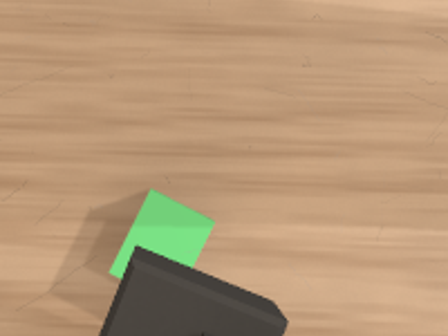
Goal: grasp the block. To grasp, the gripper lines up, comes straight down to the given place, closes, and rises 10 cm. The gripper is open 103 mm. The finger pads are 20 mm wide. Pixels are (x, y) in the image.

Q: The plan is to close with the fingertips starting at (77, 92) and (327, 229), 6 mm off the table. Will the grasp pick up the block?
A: No
